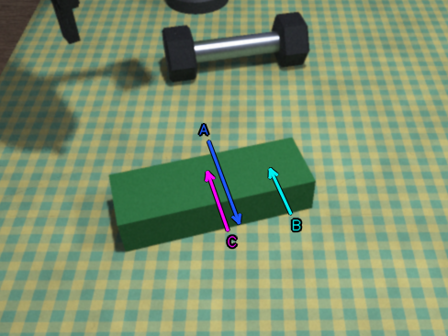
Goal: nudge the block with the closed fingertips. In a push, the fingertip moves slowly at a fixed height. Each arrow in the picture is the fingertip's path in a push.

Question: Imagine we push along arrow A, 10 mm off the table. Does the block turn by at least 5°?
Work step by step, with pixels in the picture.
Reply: The push goes from (208, 141) to (238, 222).
In the picture, it goes mostly down.
The center of mass is at (213, 191). Projected to the push's height, it's at (213, 197).
The push's line passes right of the center of mass.
Pushing down, right of the center of mass, turns it clockwise.
Answer: Yes.
